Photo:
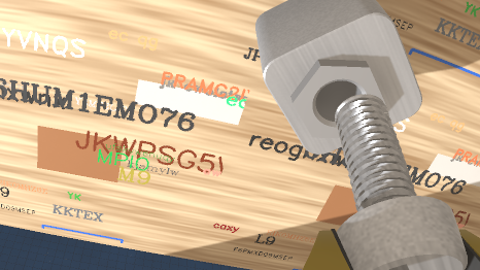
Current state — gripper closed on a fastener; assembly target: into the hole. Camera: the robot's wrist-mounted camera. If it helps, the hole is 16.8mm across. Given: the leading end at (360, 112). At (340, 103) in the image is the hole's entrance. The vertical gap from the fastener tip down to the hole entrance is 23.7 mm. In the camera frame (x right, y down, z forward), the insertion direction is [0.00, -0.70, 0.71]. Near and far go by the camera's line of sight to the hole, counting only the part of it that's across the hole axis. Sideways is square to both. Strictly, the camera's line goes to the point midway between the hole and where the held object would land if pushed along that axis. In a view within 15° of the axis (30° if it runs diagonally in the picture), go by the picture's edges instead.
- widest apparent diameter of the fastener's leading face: 49 px
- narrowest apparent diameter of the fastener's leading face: 34 px
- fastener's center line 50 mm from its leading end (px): (402, 265)
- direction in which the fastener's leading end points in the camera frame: [-0.03, -0.83, 0.56]
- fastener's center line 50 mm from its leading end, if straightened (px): (409, 239)
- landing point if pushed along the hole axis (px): (343, 74)

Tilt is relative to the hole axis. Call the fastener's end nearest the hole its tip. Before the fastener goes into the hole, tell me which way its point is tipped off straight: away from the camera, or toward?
Toward

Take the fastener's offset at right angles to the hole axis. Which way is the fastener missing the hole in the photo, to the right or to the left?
It's missing it to the right.

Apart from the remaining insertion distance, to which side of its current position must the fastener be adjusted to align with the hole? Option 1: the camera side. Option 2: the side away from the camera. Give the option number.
2
